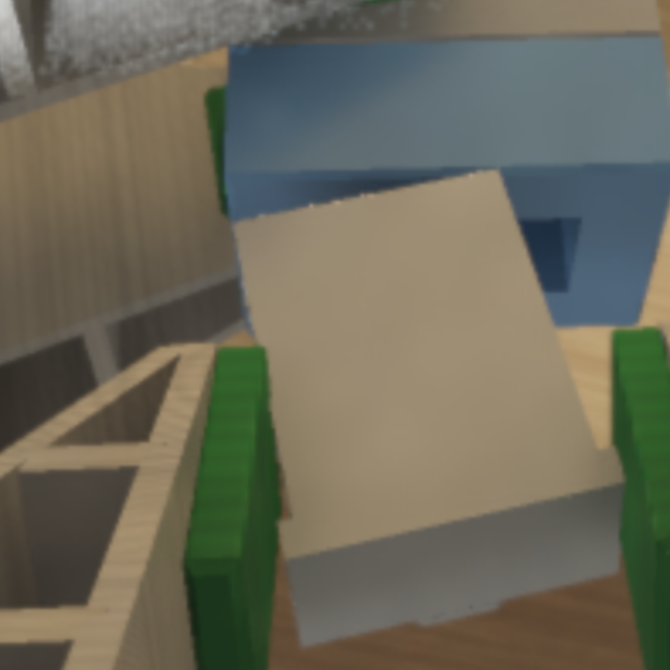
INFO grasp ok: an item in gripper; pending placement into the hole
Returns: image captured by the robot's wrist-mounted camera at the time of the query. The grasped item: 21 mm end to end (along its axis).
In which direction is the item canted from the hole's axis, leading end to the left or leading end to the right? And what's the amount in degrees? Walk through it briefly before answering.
Leading end at (369, 239)
20 mm back along its center line: (455, 549)
If it were straight, that would be at (378, 583)
The difference has a component of 78.1 px to the right
At about 20.15 px/mm, that's 78.1 / 20.15 = 3.9 mm
Its back end leans asin(3.9 / 20) = 11° that way, so its leading end points to the left
So: Left, 11°
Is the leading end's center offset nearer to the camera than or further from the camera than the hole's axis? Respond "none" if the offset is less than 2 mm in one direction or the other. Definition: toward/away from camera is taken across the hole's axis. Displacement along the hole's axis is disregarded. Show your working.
Leading end at (369, 239), hole at (448, 259)
Gap along the axis ≈ 2.6 mm
Pushed straight in, it lands at (368, 200)
Its miss has a component of 62.2 px nearer to the camera
Scale that way ≈ 8.61 px/mm
Offset = 62.2 / 8.61 = 7.2 mm
So: Nearer
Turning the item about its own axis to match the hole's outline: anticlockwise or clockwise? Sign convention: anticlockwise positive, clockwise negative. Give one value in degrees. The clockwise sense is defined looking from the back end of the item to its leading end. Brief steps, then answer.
Across its leading end, its midline runs from (240, 266) to (496, 213)
Matched to the hole, that would run from (239, 263) to (496, 216)
So it's rolled about 2° anticlockwise
So: -2
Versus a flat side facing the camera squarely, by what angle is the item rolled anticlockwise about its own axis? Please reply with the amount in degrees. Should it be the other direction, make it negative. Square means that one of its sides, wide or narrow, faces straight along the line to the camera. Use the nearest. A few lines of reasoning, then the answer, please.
Across its leading end, its midline runs from (240, 266) to (496, 213)
Square to the camera, that would run from (242, 275) to (495, 204)
So it's rolled about 6° clockwise
So: -6
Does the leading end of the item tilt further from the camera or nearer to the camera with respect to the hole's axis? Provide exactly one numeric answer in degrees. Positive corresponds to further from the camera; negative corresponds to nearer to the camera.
8
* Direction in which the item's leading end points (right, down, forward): [-0.22, -0.70, 0.68]
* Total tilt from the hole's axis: 14°
